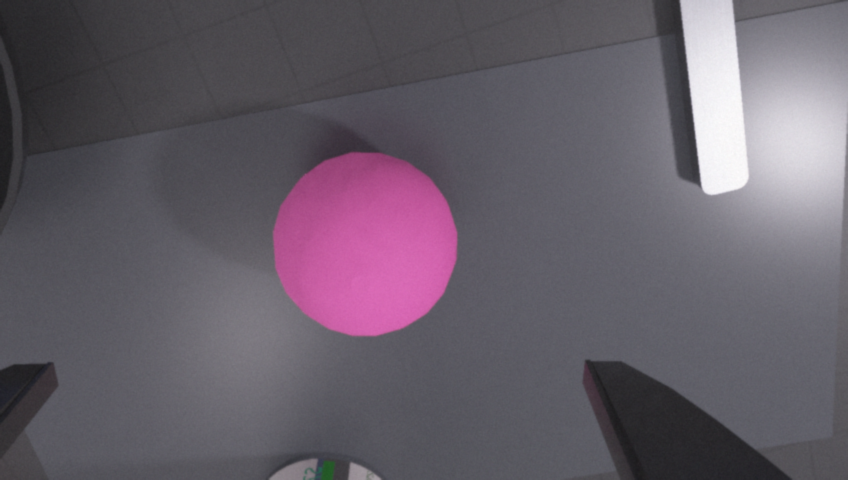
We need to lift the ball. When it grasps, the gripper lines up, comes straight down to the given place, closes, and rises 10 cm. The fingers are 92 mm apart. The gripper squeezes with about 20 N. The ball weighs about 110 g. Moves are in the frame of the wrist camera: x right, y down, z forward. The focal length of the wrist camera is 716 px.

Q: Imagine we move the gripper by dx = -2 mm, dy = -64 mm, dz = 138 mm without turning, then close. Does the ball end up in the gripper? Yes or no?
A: No
